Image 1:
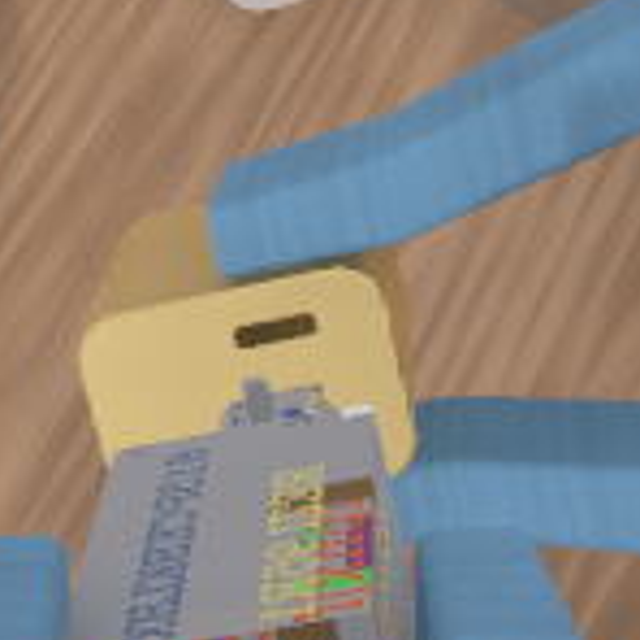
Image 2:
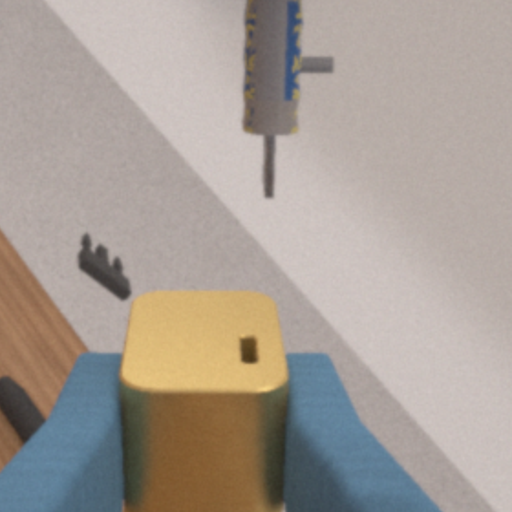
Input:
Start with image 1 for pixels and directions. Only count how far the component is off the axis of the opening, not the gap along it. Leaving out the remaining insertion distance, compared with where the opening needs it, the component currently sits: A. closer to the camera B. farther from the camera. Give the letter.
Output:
A

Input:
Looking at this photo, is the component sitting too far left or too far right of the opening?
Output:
It's sitting too far right.

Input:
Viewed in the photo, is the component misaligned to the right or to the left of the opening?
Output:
Right
